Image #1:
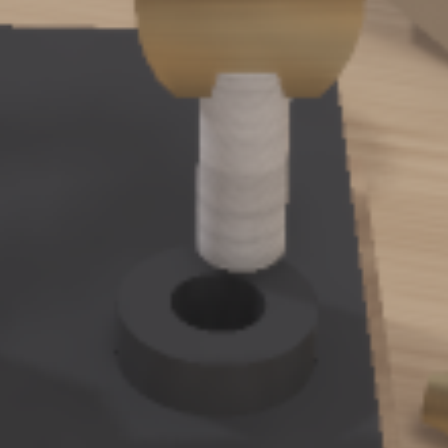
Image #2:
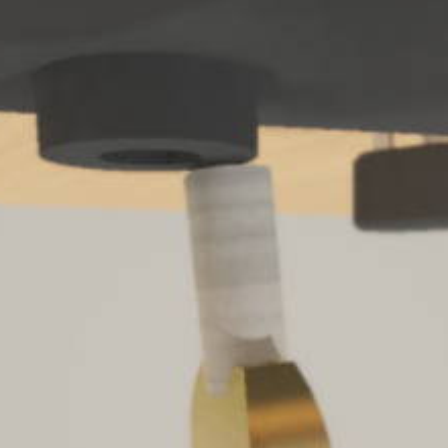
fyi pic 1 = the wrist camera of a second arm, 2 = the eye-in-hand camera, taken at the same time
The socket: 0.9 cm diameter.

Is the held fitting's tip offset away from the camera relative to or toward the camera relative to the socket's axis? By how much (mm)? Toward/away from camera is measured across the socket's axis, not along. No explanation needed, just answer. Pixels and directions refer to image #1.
away, 7.9 mm
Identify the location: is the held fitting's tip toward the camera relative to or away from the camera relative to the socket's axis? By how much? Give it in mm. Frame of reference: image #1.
away, 7.9 mm
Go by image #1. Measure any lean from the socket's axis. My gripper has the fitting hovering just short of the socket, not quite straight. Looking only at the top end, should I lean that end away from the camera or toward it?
Toward the camera.
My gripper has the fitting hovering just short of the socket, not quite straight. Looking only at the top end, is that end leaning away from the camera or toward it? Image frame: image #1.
Away from the camera.
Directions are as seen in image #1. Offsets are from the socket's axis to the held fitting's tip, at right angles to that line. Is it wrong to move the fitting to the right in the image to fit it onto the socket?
Yes
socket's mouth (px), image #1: [218, 302]
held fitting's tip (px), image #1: [240, 248]
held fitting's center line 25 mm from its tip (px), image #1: [247, 15]
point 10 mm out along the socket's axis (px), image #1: [223, 215]
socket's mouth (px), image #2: [150, 157]
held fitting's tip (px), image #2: [227, 171]
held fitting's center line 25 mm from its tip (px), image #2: [252, 430]
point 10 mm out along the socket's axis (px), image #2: [156, 274]
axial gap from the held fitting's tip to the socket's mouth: 0.6 mm
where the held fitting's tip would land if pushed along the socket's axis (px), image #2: [226, 164]
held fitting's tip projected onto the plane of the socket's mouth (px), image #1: [240, 254]
